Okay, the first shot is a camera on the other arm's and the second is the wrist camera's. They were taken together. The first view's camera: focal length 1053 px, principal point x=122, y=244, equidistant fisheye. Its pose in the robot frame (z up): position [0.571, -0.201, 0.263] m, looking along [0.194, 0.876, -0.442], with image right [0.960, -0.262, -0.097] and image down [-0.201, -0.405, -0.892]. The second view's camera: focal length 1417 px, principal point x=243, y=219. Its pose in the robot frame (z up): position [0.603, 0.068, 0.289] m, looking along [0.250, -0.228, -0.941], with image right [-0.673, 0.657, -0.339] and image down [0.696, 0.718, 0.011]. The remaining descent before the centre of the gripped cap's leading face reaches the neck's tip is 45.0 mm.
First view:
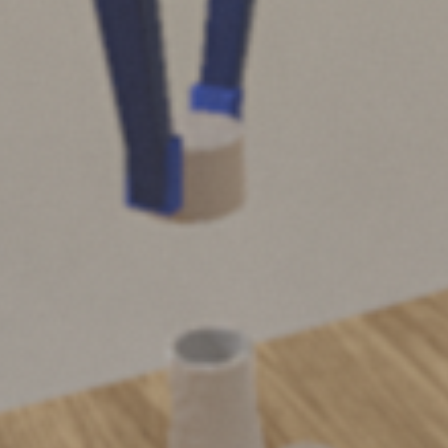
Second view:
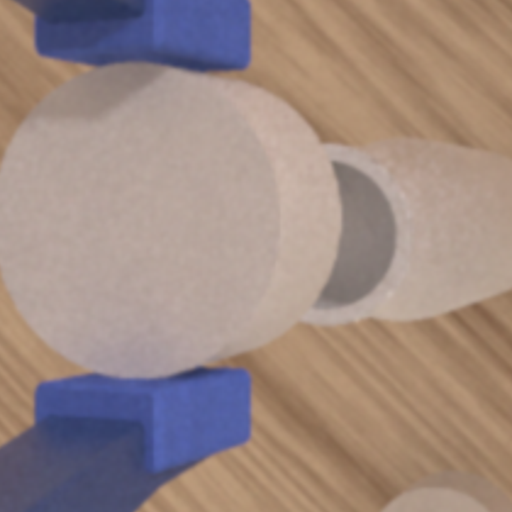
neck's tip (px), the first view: x=209, y=345
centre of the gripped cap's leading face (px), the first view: x=190, y=199
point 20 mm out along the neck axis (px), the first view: x=205, y=281
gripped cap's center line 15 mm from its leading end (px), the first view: x=187, y=144
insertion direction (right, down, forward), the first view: [0.10, 0.89, 0.44]
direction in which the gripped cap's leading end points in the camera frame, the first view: [0.08, 0.89, 0.44]
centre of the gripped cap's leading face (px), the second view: x=208, y=216
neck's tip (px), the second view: x=323, y=234
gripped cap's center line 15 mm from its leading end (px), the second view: x=147, y=220
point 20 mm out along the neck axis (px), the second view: x=275, y=238
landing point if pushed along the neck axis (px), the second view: x=332, y=213
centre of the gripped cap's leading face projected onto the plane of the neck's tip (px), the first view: x=201, y=349
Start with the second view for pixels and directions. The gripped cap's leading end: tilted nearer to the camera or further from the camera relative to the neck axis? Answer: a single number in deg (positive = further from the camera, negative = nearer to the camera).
-1
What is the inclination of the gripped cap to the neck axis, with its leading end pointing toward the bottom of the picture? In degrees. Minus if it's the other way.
-1
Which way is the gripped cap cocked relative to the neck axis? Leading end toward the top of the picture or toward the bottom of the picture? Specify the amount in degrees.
up, 1°
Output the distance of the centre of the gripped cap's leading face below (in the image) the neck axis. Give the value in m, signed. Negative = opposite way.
-0.003
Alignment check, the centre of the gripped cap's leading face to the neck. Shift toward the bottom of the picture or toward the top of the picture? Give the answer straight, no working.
down
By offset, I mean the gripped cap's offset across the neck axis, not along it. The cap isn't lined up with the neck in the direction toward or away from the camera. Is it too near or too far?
Too near
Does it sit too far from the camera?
No.
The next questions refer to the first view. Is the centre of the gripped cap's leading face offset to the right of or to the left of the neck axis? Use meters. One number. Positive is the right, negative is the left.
-0.002
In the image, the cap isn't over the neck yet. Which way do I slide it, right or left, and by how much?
Right, 2 mm
